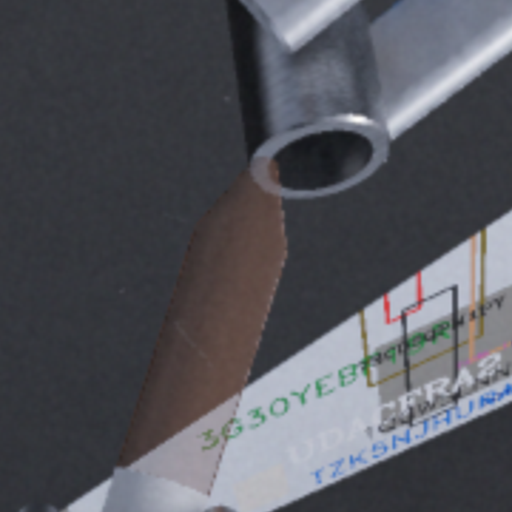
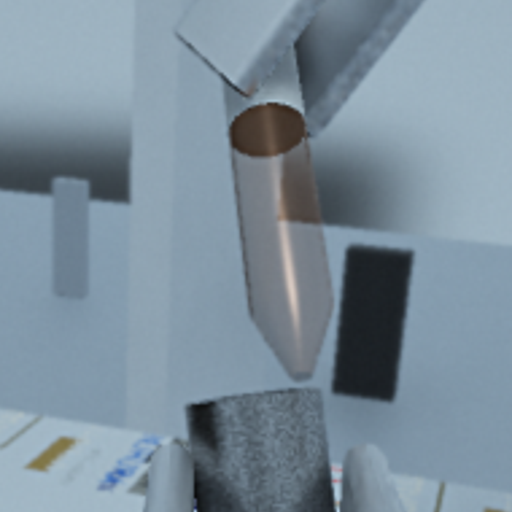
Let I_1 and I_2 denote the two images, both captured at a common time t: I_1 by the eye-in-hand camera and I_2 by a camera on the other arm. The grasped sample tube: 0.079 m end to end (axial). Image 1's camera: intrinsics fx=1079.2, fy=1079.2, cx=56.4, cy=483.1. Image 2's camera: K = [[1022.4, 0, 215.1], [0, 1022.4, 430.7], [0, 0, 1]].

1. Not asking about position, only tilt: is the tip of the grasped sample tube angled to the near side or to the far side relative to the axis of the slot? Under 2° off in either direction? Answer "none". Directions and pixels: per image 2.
near side
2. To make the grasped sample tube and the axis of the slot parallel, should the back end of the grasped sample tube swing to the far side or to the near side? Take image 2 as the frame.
near side
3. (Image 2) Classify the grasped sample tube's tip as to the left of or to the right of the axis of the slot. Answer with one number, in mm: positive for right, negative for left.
6.2
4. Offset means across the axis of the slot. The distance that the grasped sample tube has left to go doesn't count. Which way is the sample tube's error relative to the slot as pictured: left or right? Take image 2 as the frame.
Right
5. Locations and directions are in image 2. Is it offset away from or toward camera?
Away
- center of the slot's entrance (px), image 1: (319, 161)
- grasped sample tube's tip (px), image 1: (265, 162)
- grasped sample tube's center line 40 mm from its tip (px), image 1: (160, 488)
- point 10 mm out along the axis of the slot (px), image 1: (332, 235)
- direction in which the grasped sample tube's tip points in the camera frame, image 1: [0.31, -0.95, 0.08]
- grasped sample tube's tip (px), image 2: (301, 376)
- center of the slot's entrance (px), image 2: (251, 395)
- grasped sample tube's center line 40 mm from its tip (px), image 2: (266, 128)
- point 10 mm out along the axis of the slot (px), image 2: (241, 312)
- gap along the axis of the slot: 1.7 mm
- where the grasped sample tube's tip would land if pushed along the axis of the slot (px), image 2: (302, 390)
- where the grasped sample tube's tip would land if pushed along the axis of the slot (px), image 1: (264, 149)
